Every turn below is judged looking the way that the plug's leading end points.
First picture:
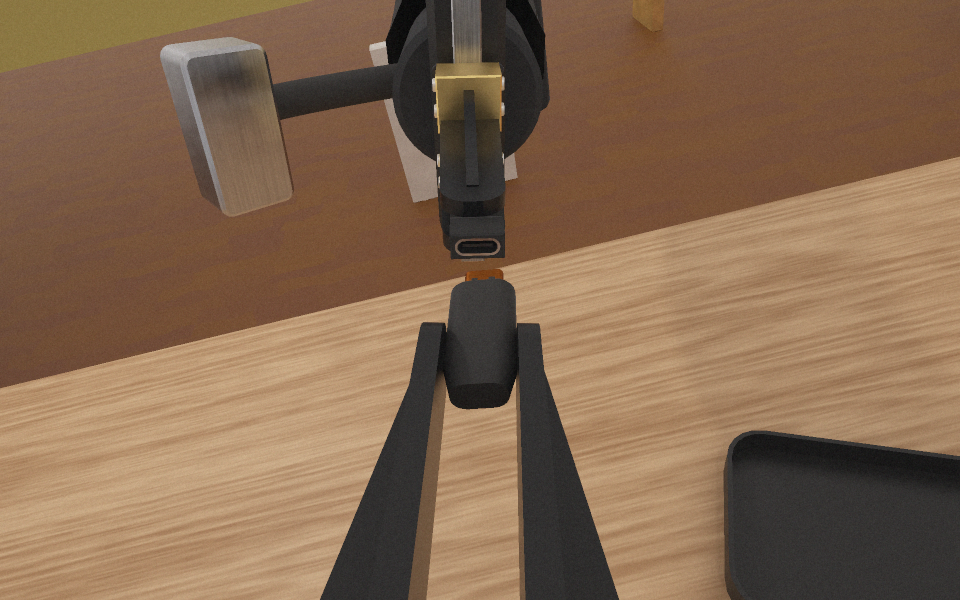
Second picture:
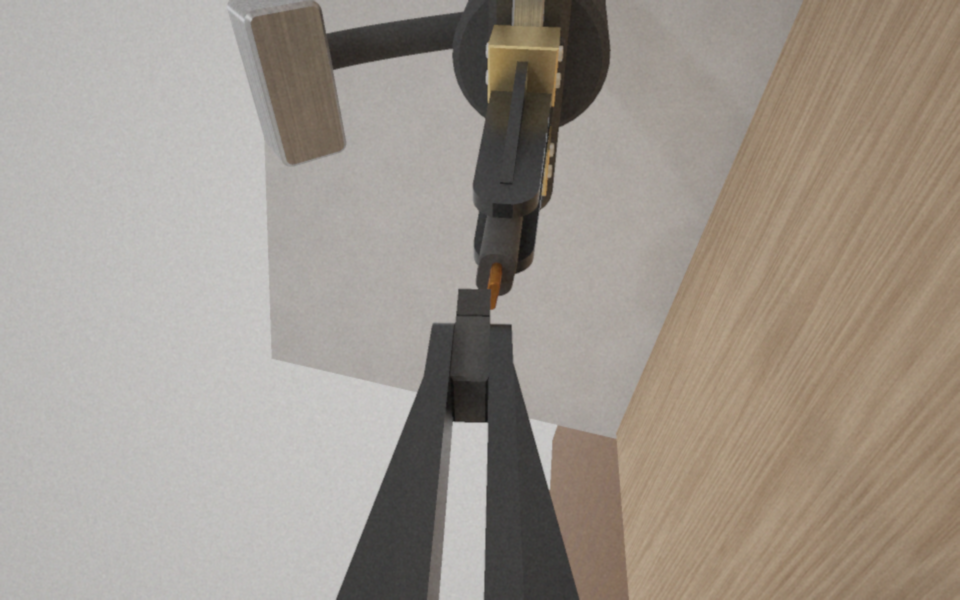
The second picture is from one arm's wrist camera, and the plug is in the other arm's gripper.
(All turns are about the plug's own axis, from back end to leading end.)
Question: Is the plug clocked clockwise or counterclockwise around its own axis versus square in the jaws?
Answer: Counterclockwise
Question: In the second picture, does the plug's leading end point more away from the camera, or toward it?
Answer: Toward
